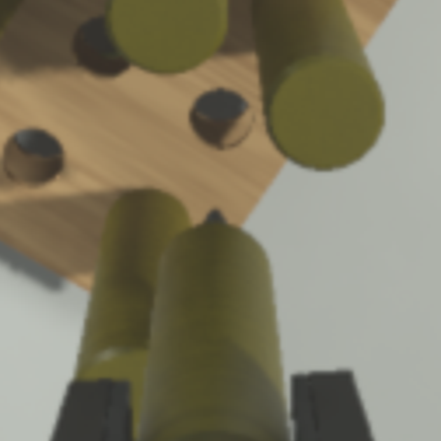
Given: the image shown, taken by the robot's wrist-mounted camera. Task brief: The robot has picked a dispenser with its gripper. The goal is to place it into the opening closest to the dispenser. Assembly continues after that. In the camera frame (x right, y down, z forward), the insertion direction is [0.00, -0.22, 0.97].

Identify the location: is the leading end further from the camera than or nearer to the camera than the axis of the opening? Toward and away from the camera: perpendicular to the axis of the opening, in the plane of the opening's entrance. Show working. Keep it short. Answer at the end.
Leading end at (215, 214), opening at (220, 119)
Gap along the axis ≈ 31.2 mm
Pushed straight in, it lands at (214, 154)
Its miss has a component of 35.7 px further from the camera
Scale that way ≈ 4.77 px/mm
Offset = 35.7 / 4.77 = 7.5 mm
Answer: further

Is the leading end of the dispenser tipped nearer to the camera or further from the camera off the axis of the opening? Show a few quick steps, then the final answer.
Leading end at (215, 214)
50 mm back along its center line: (214, 328)
If it were straight, that would be at (215, 350)
The difference has a component of 21.5 px nearer to the camera
At about 6.55 px/mm, that's 21.5 / 6.55 = 3.3 mm
Its tail end leans asin(3.3 / 50) = 4° that way, so its leading end points further from the camera
Answer: further

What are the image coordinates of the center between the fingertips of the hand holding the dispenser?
(213, 439)

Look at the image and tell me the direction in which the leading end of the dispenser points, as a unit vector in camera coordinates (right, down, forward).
[0.00, -0.16, 0.99]
